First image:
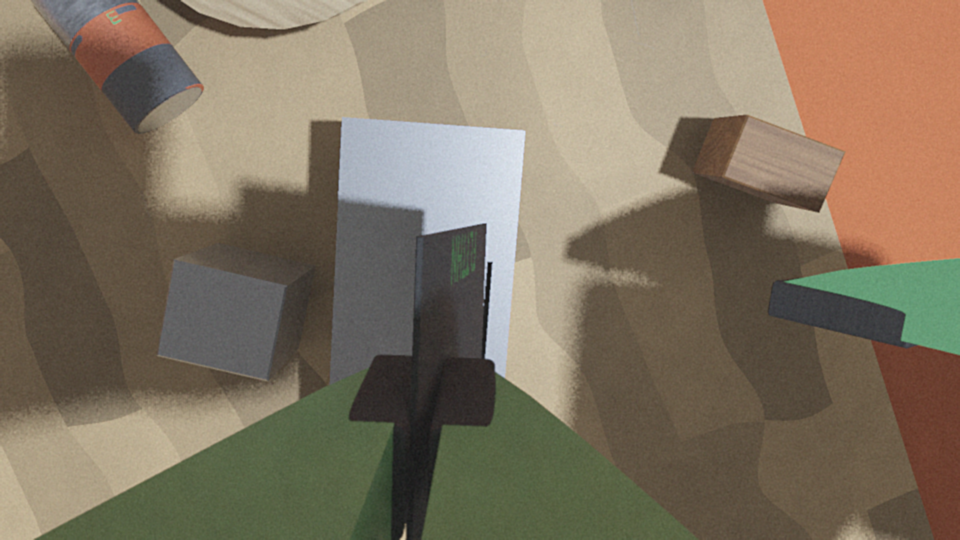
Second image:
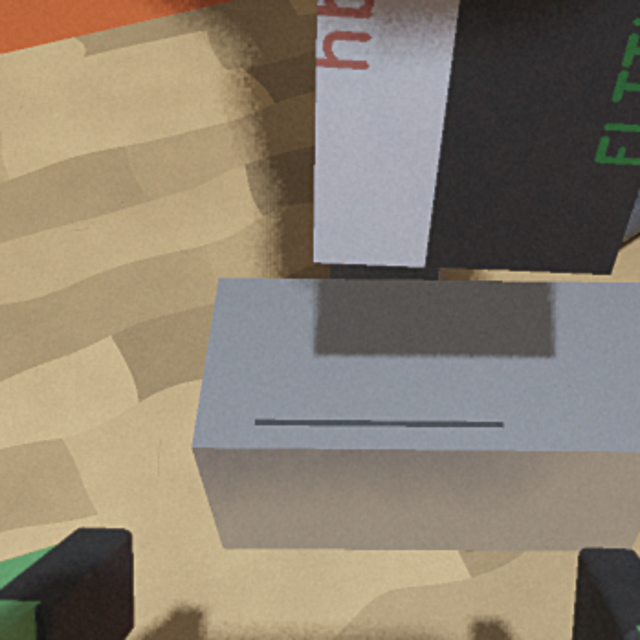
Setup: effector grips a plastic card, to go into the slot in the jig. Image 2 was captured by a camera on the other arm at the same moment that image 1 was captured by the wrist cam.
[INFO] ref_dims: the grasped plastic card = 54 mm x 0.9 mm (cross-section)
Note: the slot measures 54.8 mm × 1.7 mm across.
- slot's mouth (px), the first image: (482, 354)
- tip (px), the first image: (480, 340)
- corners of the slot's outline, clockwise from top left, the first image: (486, 263), (492, 264), (478, 442), (473, 442)
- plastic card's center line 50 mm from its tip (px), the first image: (450, 388)
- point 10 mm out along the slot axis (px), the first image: (482, 364)
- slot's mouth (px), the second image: (379, 423)
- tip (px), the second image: (464, 268)
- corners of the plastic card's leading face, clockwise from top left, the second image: (321, 260), (602, 272), (603, 275), (321, 263)
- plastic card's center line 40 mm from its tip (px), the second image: (501, 54)
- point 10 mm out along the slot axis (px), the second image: (378, 395)
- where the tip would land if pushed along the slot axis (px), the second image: (450, 419)
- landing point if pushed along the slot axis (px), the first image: (482, 301)
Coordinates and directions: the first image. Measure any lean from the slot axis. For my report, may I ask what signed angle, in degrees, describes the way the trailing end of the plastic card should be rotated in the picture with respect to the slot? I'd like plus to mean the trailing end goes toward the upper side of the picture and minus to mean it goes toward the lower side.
-5°
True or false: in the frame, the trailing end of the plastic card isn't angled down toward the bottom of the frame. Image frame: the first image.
True
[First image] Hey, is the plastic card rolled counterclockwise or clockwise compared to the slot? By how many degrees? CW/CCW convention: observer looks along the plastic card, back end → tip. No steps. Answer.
counterclockwise, 2°
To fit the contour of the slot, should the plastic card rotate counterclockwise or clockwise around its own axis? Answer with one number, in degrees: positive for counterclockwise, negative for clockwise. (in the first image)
-2
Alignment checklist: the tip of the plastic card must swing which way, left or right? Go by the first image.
left
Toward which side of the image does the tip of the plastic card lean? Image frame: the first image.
Right
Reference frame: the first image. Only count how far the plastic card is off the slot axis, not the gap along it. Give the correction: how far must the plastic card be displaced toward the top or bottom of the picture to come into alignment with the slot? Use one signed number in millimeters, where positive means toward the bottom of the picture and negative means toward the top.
+15.7 mm
